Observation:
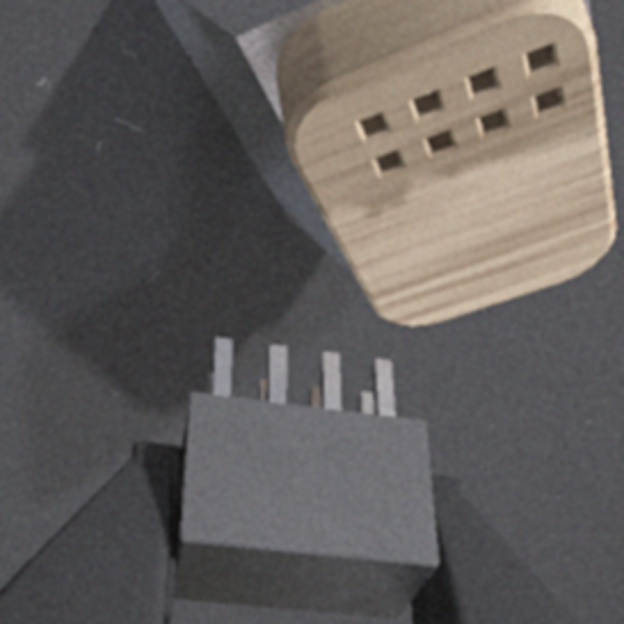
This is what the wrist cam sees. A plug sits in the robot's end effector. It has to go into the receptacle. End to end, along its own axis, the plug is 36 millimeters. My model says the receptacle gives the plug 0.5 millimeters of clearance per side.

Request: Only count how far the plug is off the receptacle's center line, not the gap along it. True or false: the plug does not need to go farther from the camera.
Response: True

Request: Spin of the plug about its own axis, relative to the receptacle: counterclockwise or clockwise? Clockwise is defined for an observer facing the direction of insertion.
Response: clockwise

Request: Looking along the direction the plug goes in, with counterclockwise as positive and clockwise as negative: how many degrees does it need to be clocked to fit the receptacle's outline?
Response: 34°

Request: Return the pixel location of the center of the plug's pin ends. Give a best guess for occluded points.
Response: [297, 371]

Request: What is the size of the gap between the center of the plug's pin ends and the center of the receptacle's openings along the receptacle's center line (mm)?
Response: 26.7 mm

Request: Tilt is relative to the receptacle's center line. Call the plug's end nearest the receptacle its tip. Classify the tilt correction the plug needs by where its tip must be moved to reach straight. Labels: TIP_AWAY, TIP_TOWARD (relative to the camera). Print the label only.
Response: TIP_TOWARD

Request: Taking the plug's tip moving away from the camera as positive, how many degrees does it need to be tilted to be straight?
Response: -9°

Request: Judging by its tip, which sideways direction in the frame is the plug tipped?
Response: Right

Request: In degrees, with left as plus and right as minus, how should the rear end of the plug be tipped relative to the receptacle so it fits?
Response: -5°

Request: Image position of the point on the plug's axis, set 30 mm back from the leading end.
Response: [298, 543]

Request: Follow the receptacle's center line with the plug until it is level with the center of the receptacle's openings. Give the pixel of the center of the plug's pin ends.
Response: [277, 233]

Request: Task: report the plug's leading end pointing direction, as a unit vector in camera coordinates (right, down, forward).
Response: [0.01, -0.86, 0.51]

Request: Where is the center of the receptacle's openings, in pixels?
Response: [461, 115]

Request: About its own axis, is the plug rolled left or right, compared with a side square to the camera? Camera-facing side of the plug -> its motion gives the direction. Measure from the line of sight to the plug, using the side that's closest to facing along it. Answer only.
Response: right

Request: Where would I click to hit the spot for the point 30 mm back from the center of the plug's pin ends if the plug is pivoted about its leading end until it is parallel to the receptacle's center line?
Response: [324, 554]
